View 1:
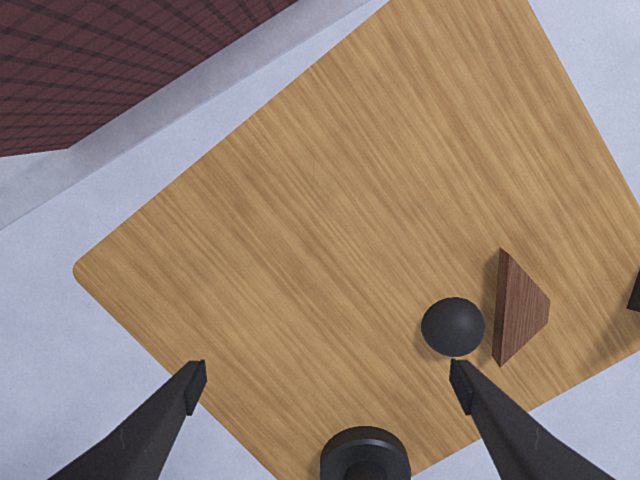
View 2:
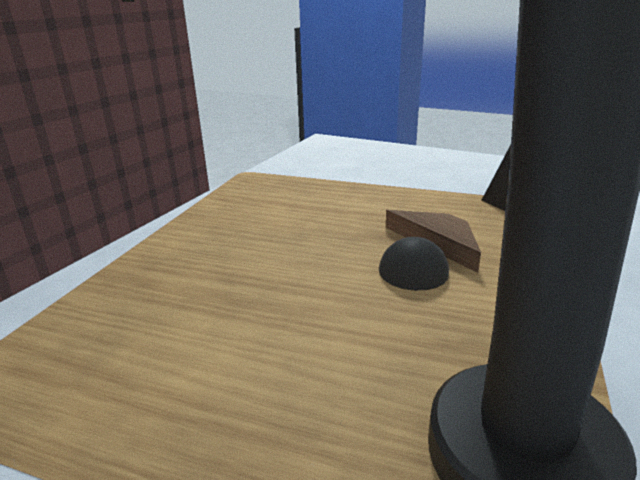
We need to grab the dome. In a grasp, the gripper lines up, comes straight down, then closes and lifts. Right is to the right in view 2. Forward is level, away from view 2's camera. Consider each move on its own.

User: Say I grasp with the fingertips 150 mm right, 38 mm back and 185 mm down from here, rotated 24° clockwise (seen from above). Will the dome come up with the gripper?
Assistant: No

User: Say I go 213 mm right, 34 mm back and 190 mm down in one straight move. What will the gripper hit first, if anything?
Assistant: Nothing

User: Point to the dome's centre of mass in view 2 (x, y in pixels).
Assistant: [414, 260]

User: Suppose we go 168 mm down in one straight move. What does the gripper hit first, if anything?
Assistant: Nothing
